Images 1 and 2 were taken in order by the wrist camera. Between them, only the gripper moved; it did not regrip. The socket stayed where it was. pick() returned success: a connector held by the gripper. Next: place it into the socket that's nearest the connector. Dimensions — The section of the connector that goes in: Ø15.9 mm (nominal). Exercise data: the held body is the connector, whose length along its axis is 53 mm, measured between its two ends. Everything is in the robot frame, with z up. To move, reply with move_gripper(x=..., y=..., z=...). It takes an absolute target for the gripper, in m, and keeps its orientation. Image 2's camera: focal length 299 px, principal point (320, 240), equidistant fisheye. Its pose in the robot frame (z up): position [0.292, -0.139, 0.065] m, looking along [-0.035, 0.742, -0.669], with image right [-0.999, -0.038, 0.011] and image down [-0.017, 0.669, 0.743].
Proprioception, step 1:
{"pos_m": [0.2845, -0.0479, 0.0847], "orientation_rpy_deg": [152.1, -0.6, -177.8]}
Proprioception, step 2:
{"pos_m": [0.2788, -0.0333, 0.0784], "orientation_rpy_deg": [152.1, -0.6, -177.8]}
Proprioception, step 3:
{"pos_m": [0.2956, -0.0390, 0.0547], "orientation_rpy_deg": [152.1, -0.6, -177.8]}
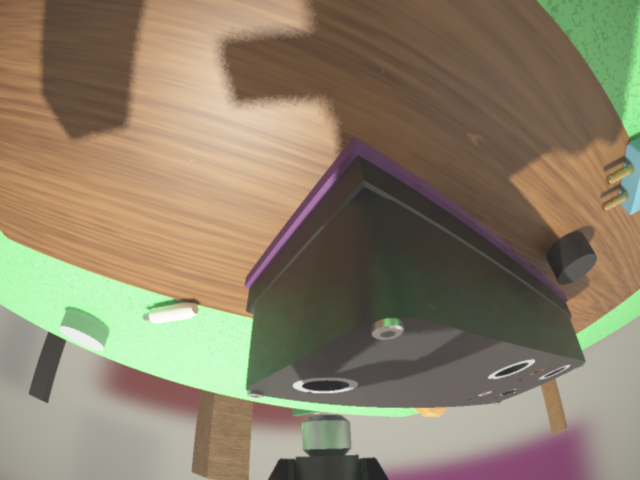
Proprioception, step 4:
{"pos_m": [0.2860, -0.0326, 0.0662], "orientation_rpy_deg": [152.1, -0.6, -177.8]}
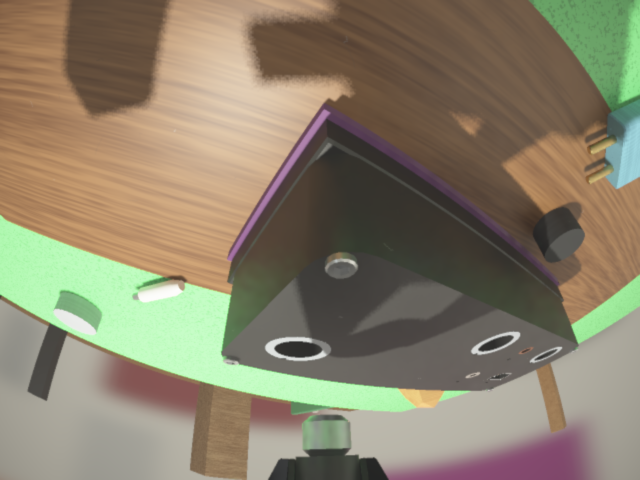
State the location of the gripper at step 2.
[0.2788, -0.0333, 0.0784]
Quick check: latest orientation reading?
[152.1, -0.6, -177.8]
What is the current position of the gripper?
[0.2860, -0.0326, 0.0662]
